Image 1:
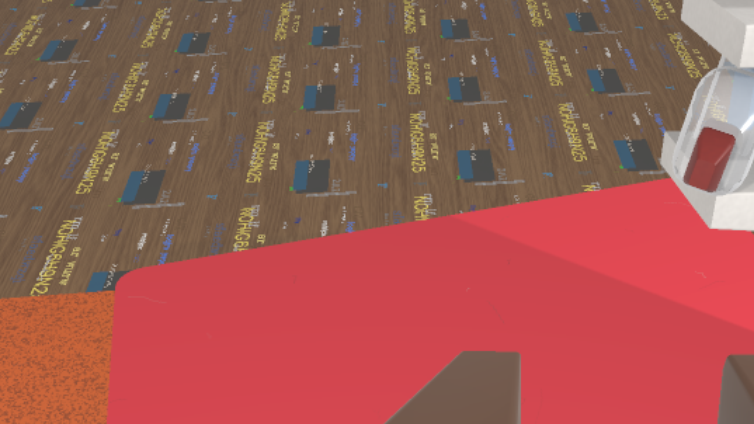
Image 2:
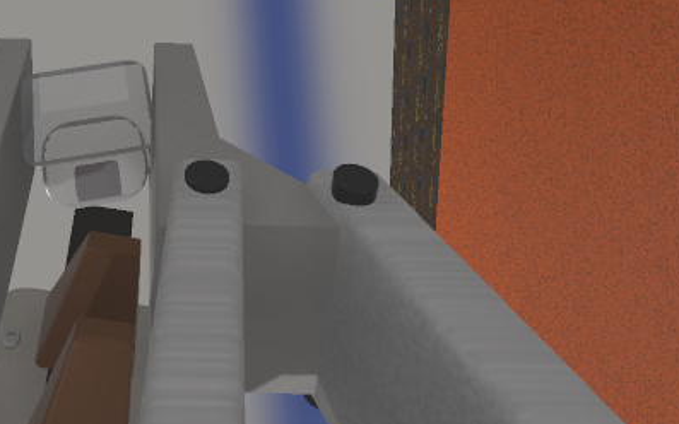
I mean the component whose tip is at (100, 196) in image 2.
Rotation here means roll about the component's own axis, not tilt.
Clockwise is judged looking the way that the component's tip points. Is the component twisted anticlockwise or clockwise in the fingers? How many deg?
10° anticlockwise
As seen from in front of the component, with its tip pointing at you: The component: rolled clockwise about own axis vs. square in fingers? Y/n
yes
